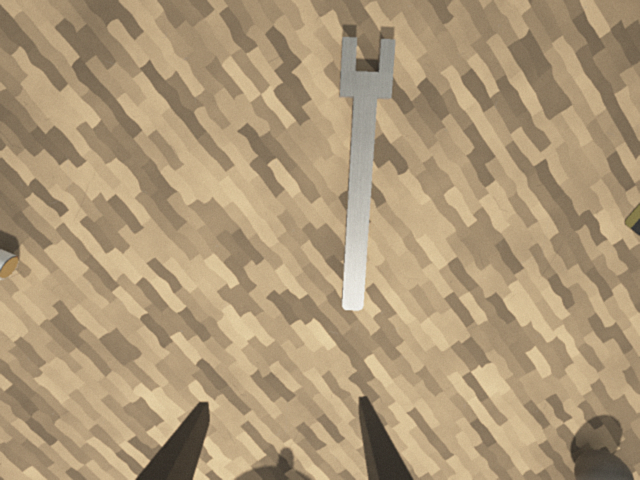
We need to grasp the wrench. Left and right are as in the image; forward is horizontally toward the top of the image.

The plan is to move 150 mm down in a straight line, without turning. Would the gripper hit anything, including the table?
No.
